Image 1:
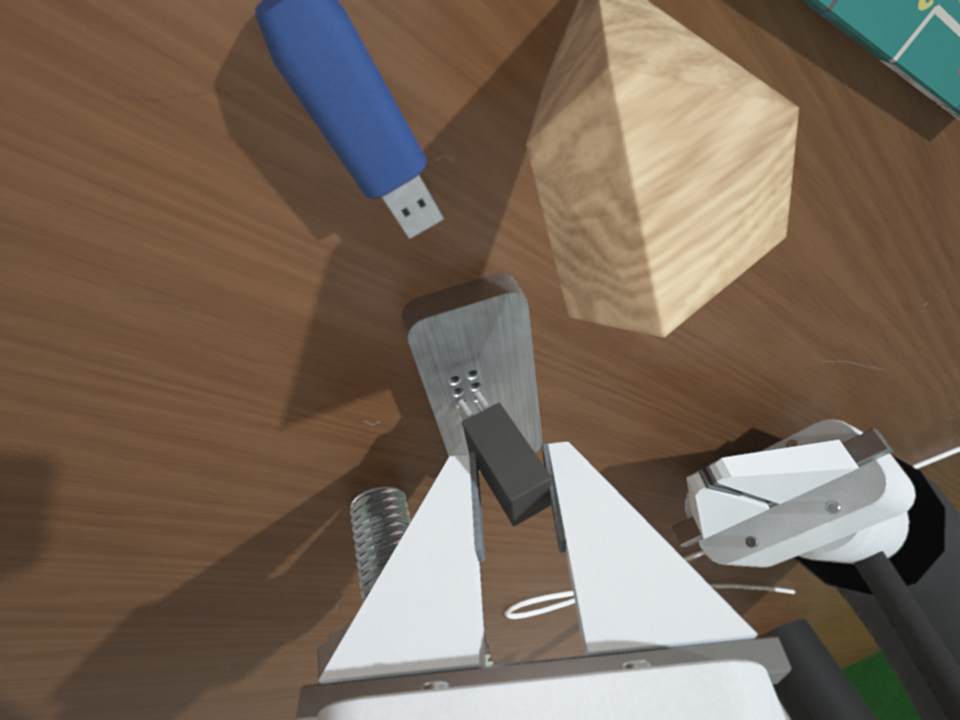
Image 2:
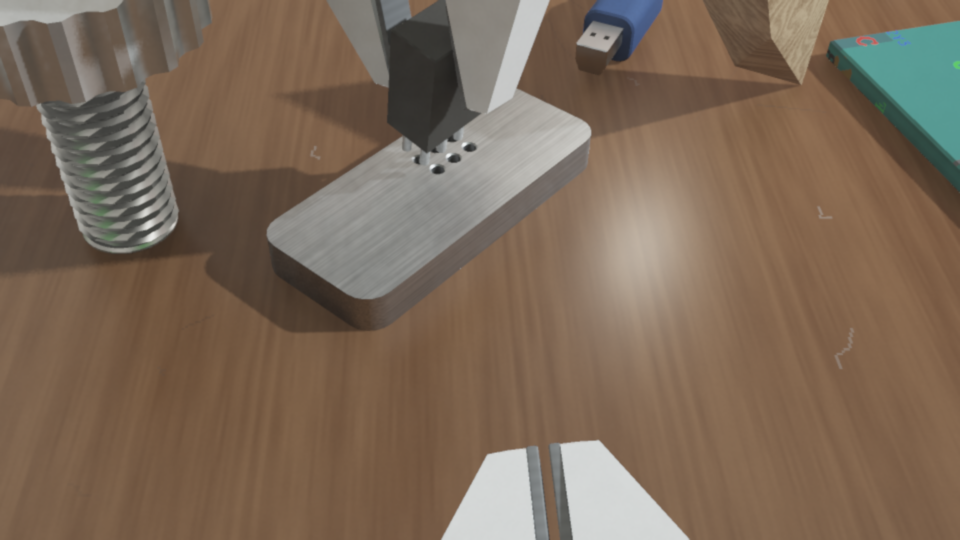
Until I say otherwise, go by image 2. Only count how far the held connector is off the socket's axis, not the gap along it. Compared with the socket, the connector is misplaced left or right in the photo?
Left
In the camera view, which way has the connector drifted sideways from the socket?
To the left
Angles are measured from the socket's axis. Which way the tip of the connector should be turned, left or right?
It should be turned to the right.
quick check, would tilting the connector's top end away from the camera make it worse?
no
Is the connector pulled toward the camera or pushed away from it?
pulled
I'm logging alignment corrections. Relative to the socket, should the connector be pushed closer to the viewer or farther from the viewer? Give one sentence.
It should be pushed farther from the viewer.
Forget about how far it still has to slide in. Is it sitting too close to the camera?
Yes
